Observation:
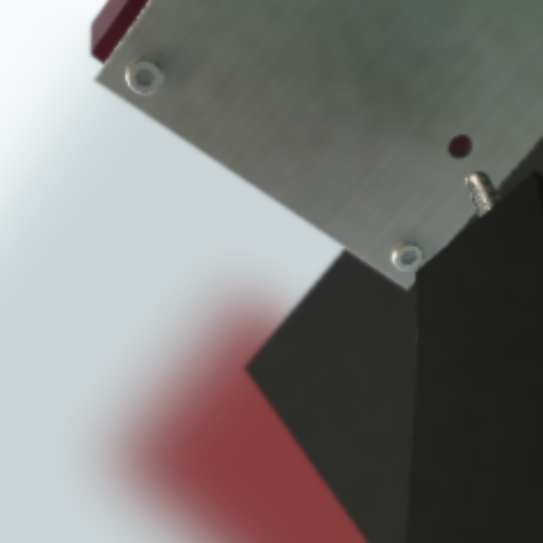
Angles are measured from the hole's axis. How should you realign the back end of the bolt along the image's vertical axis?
Tilt it up
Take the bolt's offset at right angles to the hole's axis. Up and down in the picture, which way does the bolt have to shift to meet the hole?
Up
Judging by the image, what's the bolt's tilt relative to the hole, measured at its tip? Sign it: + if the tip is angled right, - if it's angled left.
5°
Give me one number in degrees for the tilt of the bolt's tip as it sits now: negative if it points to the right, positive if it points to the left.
-5°
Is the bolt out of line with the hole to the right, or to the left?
left
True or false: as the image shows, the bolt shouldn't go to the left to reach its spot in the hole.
True
